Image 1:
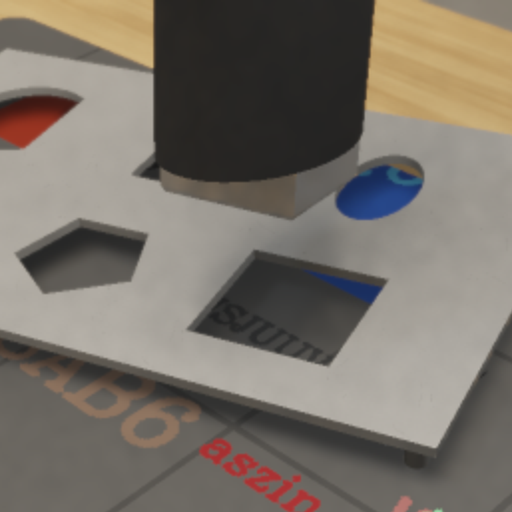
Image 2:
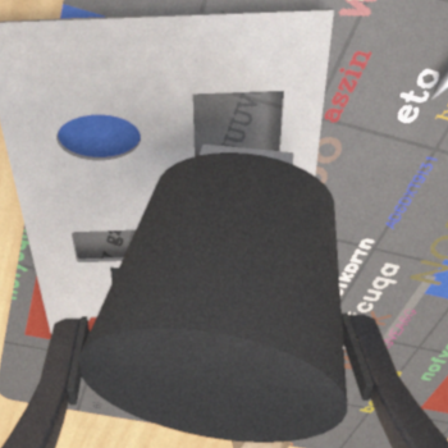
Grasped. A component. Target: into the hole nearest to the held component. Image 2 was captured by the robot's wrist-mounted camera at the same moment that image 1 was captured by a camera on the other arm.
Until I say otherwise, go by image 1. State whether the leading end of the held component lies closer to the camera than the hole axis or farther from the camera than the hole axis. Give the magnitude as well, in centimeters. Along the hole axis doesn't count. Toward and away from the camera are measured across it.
0.23 cm farther
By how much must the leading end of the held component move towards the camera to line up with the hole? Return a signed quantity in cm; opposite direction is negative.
0.23
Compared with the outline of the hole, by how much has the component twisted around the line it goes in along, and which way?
Clockwise, 1.7°.
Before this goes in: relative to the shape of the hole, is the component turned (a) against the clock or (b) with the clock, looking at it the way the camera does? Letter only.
b
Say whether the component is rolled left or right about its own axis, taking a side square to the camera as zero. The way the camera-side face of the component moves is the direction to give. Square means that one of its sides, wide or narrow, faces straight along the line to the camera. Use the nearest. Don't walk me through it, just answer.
left
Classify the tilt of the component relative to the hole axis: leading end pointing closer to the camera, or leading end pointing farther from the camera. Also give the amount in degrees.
10.5 deg closer
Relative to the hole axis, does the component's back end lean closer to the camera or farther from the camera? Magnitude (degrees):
10.5 deg farther
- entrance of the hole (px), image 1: (289, 304)
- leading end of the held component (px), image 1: (260, 185)
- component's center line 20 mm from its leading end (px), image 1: (265, 83)
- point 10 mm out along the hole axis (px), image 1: (287, 264)
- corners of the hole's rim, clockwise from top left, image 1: (254, 249), (389, 279), (328, 367), (185, 330)
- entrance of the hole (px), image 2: (237, 133)
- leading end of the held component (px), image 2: (245, 184)
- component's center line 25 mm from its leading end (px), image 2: (237, 228)
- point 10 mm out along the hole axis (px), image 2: (240, 145)
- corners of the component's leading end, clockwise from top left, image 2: (205, 144), (291, 152), (283, 221), (204, 213)
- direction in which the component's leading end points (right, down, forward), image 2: [0.19, -0.52, 0.83]
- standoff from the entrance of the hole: 2.76 cm
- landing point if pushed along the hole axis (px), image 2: (237, 145)
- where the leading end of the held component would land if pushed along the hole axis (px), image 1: (267, 299)
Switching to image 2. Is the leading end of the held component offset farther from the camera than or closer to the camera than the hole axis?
farther
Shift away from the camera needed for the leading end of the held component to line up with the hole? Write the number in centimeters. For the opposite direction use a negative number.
-0.51
